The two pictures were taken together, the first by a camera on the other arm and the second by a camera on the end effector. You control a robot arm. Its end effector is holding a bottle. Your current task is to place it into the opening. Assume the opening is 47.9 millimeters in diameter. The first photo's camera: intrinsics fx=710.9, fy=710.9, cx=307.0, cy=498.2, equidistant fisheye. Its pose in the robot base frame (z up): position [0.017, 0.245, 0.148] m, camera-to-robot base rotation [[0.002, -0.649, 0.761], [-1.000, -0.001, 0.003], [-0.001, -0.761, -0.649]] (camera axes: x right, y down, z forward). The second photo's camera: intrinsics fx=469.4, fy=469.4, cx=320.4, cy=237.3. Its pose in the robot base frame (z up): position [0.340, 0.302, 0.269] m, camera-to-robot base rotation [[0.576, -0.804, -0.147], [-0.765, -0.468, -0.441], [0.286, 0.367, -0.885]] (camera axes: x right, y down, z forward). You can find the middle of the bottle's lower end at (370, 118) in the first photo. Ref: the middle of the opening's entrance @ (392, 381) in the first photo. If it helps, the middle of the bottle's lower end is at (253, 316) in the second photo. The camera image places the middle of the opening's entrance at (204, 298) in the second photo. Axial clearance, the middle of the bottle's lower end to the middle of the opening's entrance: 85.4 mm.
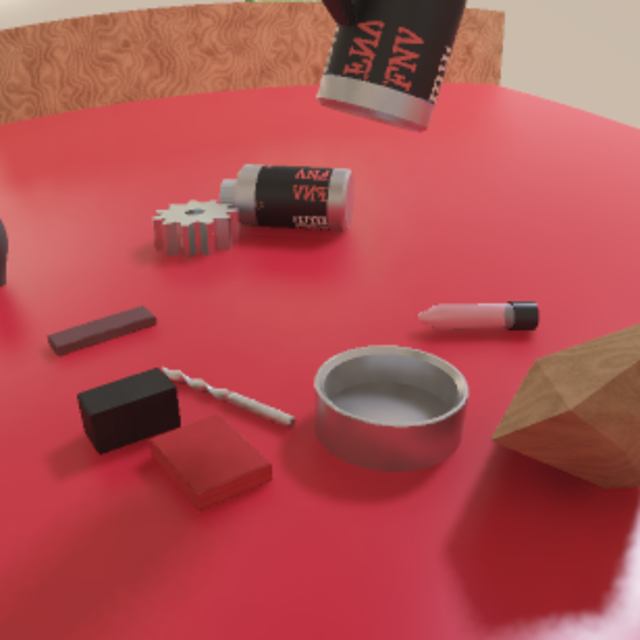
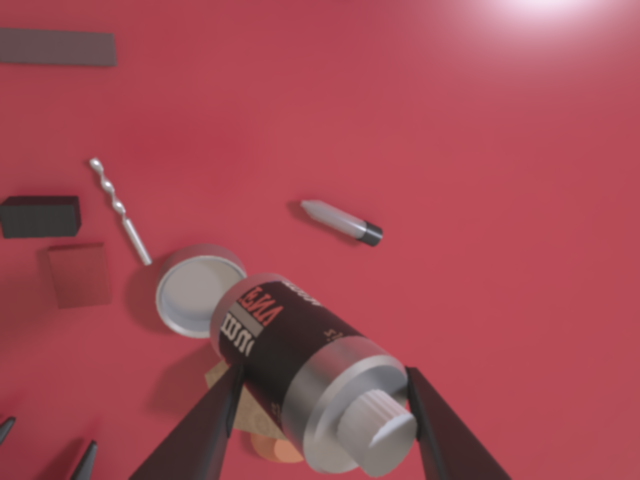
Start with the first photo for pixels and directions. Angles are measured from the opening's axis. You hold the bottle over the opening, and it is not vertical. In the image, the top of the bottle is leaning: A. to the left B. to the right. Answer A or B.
B
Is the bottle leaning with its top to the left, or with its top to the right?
Top to the right
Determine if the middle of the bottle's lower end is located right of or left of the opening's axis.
left
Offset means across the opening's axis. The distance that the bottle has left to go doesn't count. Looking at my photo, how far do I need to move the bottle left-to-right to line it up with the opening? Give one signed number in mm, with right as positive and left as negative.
+12 mm
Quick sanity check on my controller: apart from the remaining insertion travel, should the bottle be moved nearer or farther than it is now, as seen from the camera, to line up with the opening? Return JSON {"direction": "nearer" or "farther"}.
{"direction": "nearer"}
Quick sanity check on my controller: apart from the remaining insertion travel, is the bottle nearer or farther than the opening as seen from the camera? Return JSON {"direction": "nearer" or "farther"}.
{"direction": "farther"}
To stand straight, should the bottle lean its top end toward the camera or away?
toward
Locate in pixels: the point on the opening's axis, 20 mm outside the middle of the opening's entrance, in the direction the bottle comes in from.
(395, 331)
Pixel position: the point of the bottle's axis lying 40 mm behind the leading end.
(401, 13)
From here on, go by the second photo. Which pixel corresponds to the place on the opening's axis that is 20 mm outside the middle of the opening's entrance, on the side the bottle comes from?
(207, 316)
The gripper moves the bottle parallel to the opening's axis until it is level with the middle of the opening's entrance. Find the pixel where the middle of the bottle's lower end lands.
(229, 239)
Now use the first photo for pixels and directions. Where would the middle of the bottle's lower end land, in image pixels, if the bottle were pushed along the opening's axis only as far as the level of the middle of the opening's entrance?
(362, 331)
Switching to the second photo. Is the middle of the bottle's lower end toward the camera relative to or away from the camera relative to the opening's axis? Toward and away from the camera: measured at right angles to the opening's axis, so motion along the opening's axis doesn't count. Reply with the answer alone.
toward
